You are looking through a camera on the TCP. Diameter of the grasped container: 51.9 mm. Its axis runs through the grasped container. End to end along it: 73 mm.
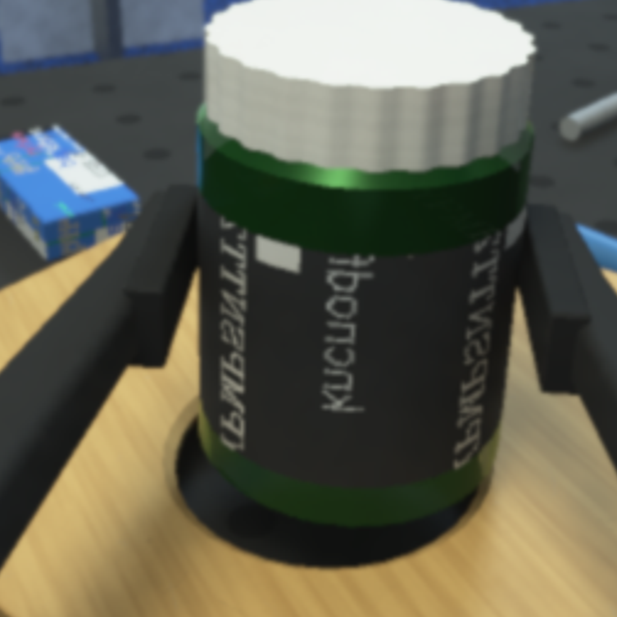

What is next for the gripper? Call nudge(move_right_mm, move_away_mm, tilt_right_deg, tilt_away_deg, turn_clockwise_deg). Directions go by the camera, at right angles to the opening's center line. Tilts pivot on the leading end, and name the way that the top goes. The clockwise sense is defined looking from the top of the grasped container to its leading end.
nudge(-3.6, -0.3, -2, 0, 0)
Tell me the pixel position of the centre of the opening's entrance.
[327, 448]
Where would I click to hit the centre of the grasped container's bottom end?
[348, 430]
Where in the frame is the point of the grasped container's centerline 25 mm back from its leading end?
[355, 306]
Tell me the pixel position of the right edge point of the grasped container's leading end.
[485, 436]
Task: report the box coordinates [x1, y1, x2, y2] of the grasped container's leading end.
[211, 353, 486, 526]
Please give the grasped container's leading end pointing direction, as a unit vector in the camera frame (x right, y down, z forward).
[-0.03, 0.93, 0.37]
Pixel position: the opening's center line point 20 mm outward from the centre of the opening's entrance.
[329, 351]
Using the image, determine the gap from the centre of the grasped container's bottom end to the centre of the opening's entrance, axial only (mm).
3.8
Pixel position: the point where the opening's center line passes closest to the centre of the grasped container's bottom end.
[328, 430]
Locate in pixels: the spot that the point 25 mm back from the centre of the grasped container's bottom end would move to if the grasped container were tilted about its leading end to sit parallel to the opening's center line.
[350, 306]
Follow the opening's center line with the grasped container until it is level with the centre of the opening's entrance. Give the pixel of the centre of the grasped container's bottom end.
[348, 447]
